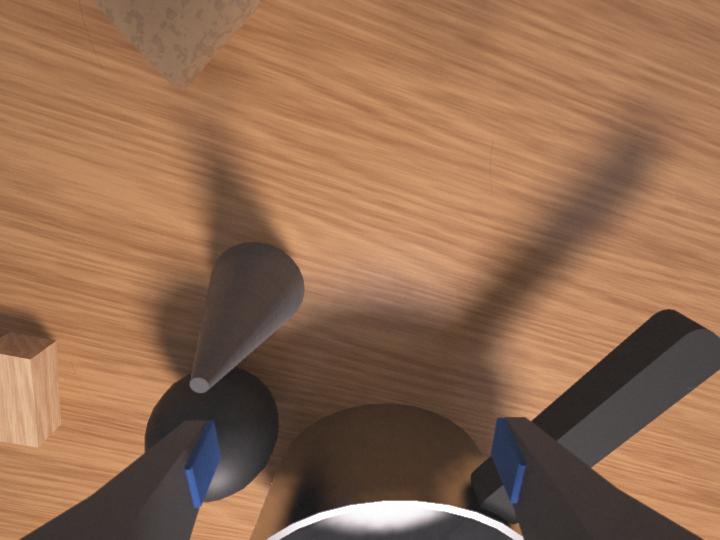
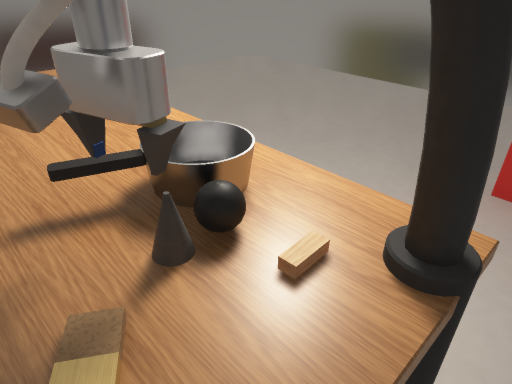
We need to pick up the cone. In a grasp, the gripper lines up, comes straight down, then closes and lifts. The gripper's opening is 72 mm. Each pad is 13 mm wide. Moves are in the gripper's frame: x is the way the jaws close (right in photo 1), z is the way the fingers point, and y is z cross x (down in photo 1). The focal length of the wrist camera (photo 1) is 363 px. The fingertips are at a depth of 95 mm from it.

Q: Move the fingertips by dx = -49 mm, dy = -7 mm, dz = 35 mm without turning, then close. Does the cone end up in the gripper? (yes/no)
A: yes
